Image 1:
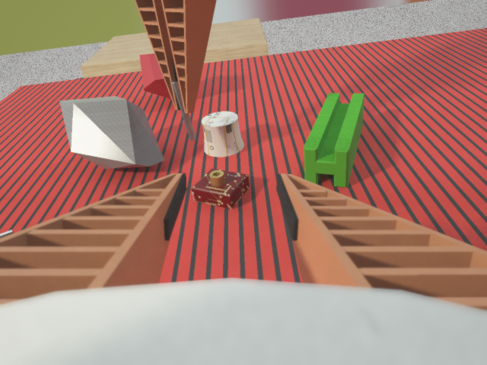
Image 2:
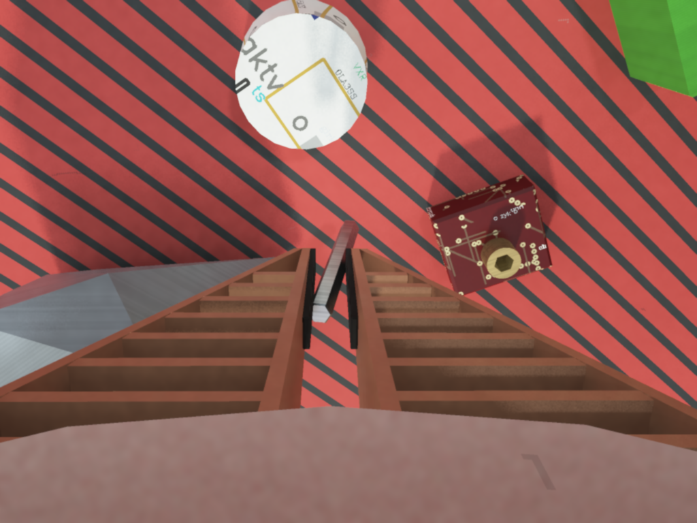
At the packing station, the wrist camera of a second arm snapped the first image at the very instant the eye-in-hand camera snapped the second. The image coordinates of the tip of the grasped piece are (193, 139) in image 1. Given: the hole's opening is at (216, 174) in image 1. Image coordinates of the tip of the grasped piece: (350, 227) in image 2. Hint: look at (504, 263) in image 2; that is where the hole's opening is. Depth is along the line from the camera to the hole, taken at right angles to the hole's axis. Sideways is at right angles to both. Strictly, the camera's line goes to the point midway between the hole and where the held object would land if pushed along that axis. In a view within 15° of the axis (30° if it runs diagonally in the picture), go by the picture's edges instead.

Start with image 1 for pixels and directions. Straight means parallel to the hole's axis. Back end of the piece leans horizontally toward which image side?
Left
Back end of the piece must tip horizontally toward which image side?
Right
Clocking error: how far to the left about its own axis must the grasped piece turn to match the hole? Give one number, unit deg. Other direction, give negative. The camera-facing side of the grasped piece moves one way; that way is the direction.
-20.9
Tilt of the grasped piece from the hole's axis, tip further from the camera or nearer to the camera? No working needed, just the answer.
nearer
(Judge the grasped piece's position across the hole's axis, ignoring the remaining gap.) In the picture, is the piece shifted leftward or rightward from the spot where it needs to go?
It's shifted leftward.
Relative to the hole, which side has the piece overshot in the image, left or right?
Left
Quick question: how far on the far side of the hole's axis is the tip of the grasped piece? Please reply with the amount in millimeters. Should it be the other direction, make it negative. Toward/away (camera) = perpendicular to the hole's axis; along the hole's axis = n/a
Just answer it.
+42.5
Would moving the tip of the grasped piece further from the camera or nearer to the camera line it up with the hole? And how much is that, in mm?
42.5 mm nearer
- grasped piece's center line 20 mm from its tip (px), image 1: (184, 112)
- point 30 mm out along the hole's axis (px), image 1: (208, 131)
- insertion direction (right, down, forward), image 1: [0.11, 0.84, 0.54]
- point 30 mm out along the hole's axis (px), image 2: (542, 322)
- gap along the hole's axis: 6.5 mm
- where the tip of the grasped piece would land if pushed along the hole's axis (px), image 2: (348, 217)
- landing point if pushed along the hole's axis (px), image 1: (194, 147)
